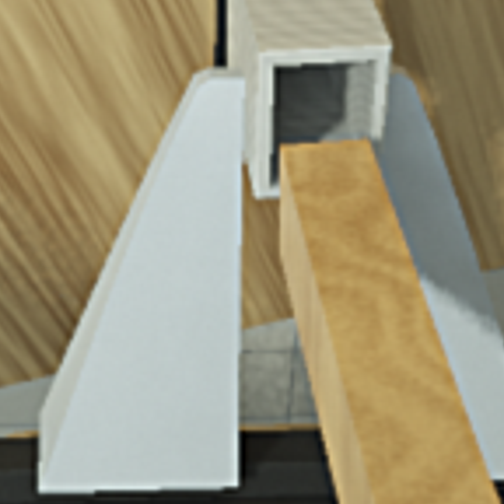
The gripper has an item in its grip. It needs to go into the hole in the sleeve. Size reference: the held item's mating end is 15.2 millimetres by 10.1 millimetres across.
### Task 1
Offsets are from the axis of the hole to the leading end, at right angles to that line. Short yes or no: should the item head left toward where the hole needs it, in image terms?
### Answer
No
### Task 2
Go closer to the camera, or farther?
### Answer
Closer.
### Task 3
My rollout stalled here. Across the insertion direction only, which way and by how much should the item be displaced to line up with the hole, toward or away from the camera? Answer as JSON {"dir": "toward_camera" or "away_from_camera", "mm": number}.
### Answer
{"dir": "toward_camera", "mm": 3.4}
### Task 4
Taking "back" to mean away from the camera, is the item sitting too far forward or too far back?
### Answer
too far back
